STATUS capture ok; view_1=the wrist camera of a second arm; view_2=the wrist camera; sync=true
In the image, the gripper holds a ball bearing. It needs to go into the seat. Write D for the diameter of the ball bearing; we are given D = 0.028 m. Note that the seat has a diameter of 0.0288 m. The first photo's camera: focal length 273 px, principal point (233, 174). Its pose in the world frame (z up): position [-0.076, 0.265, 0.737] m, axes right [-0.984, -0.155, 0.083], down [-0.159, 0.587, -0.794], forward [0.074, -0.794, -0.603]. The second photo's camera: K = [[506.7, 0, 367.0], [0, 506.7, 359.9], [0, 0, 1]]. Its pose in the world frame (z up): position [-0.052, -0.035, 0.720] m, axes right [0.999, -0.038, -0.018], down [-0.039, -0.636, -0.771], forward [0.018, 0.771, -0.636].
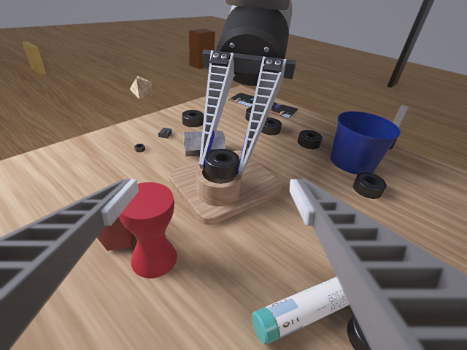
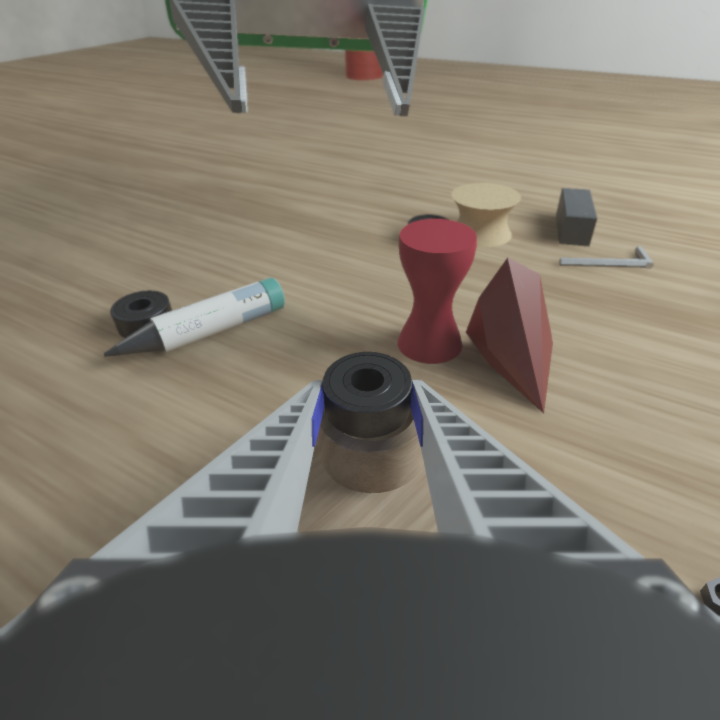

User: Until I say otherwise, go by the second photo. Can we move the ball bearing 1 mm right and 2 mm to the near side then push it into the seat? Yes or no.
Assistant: No. That move goes the wrong way. Shift the ball bearing 1 mm right and 2 mm to the far side. Then push it straight in.
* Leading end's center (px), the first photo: (221, 169)
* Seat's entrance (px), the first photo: (219, 172)
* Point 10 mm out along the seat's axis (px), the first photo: (220, 162)
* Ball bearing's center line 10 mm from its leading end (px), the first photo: (222, 159)
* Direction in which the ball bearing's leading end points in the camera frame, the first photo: [-0.08, 0.81, 0.59]
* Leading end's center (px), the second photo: (367, 405)
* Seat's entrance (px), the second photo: (372, 408)
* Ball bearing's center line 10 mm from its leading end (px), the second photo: (367, 382)
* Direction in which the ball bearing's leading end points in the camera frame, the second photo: [0.01, 0.76, 0.65]
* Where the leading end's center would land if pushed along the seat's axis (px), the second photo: (367, 411)
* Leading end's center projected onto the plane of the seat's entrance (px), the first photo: (221, 171)
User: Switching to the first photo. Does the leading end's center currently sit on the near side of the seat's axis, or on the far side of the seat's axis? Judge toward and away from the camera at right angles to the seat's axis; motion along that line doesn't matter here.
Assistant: Far side
